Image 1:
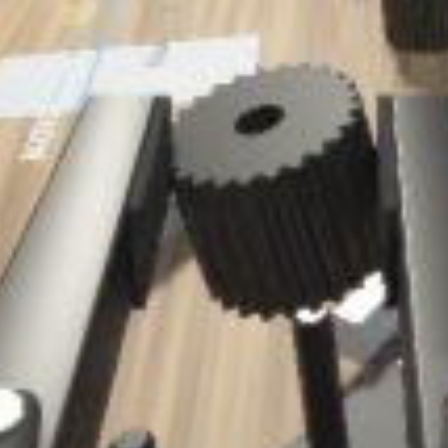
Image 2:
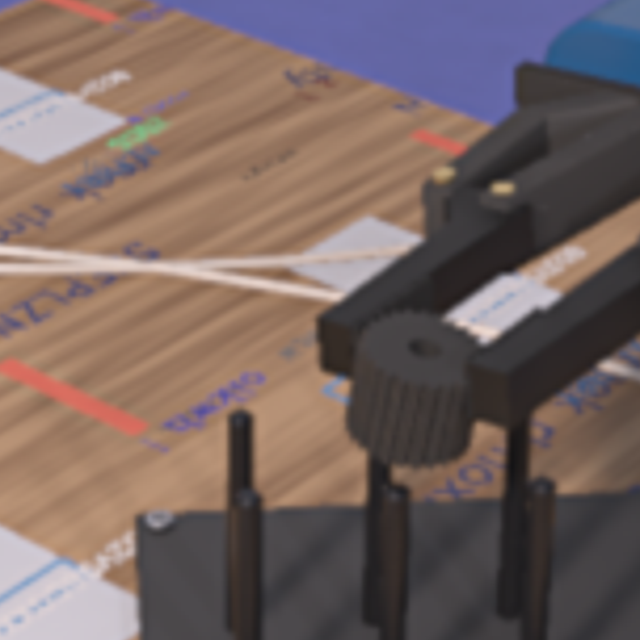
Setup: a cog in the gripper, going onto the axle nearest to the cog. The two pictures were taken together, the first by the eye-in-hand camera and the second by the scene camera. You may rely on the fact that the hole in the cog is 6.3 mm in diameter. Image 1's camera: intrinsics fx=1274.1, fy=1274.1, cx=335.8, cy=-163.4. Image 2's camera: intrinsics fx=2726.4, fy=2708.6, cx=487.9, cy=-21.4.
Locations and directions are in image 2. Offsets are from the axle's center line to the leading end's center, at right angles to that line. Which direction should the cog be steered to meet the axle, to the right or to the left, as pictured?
It should be steered to the left.

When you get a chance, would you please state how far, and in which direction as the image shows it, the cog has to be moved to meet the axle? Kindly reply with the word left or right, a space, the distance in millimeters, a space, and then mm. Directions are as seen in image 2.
left 1.5 mm

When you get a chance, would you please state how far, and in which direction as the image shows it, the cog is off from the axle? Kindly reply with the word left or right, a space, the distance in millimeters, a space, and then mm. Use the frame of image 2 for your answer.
right 1.5 mm

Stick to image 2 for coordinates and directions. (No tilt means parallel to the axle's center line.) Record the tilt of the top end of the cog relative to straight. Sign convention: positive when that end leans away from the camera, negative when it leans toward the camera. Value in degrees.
-3°

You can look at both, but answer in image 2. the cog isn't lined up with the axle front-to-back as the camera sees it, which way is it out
back, away from the camera

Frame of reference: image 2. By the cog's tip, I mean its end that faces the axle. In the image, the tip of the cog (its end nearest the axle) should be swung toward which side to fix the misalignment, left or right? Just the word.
right

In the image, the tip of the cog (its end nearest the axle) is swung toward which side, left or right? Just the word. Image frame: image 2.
left
